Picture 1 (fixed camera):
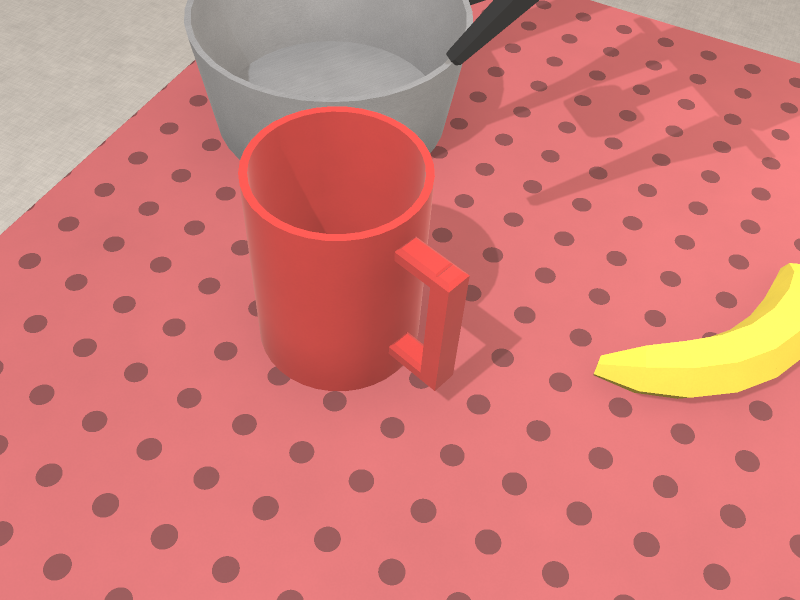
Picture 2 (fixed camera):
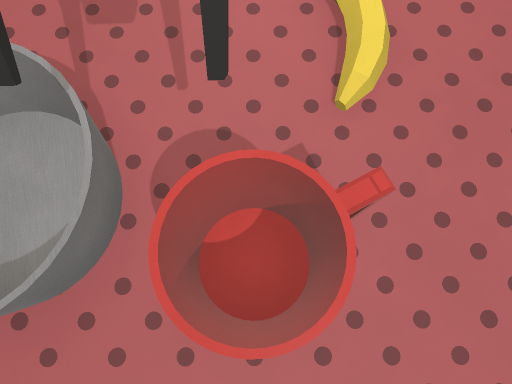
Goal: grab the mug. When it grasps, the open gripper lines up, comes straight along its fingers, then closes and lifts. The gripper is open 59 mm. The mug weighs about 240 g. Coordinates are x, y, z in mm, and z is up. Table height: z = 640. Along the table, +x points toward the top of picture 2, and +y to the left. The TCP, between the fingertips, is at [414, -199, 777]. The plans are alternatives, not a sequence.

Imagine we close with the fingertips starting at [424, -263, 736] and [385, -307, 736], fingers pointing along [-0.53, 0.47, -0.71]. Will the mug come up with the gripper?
No

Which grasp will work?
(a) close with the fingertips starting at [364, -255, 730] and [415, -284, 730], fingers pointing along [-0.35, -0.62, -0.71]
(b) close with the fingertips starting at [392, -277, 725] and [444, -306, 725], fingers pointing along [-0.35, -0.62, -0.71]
(a)

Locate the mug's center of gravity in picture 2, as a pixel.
[264, 252]

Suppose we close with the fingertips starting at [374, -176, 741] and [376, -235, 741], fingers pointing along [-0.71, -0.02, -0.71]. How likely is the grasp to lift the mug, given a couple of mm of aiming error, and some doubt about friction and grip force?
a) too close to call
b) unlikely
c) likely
a

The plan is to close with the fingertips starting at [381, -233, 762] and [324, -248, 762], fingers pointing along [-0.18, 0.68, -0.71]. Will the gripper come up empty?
Yes.

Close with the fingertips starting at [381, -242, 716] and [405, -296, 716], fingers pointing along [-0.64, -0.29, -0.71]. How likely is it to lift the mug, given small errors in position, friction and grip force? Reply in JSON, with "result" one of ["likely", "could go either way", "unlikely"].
{"result": "unlikely"}
